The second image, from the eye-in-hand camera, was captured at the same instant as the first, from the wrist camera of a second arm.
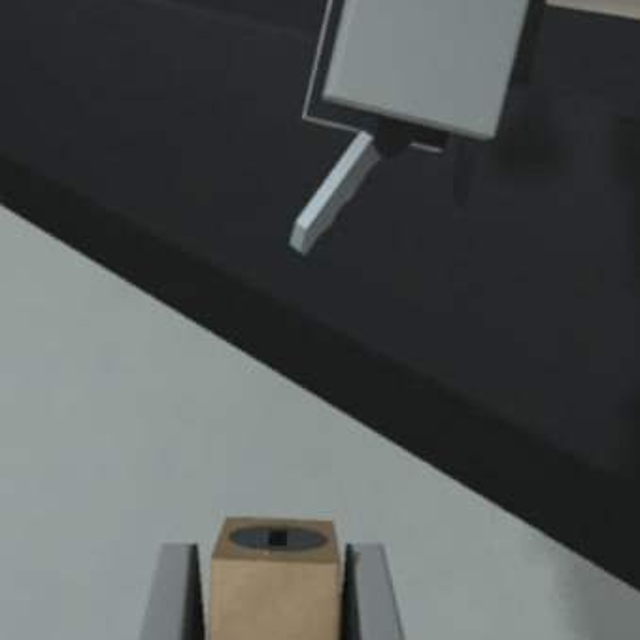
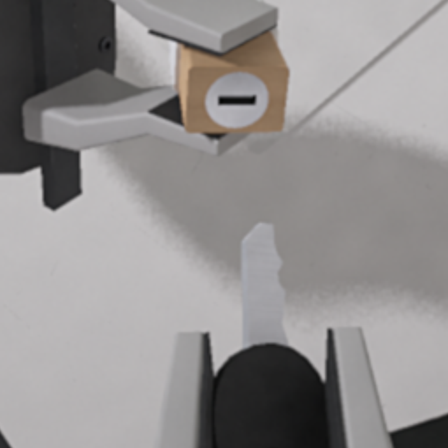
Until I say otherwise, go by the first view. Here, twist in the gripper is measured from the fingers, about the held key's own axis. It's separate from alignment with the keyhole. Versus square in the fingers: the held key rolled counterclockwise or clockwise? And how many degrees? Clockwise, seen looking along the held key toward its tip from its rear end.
clockwise, 30 degrees

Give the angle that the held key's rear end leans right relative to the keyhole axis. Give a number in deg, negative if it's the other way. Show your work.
Tip at [297, 249]
20 mm back along its center line: [376, 139]
If it were straight, that would be at [300, 116]
The difference has a component of 75.5 px right
At about 6.72 px/mm, that's 75.5 / 6.72 = 11.2 mm
Its rear end leans asin(11.2 / 20) = 34° that way, so its tip points left
Final answer: 34

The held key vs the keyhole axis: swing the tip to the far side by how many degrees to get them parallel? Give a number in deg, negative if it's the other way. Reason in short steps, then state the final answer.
If it were straight, the held key would be seen about 96° from end-on
It's seen about 91° from end-on
Its rear end leans 96 - 91 = 5° to the near side, so its tip points to the far side
Final answer: -5

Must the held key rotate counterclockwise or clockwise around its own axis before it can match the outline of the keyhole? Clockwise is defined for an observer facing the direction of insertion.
counterclockwise

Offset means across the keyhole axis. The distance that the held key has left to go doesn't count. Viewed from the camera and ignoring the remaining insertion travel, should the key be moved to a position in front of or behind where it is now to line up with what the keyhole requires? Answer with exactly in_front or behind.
behind

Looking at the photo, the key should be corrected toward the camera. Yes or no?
No

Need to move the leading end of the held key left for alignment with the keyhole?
yes

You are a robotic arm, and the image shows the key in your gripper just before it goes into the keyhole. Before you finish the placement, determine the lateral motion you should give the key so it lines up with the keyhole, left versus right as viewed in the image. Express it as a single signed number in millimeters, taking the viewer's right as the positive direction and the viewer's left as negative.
-1.6 mm
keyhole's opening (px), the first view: [277, 538]
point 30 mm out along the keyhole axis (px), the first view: [284, 318]
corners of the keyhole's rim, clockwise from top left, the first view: [269, 529], [287, 530], [286, 547], [267, 546]
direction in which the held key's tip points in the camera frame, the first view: [-0.59, 0.81, -0.06]
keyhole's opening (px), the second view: [237, 100]
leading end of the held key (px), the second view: [264, 225]
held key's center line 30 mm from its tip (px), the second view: [271, 430]
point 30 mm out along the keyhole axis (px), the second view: [260, 181]
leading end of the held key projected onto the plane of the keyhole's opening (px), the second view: [232, 107]
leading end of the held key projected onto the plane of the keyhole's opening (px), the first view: [289, 540]

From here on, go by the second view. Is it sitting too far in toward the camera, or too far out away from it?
Too far out away from it

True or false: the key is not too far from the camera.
False
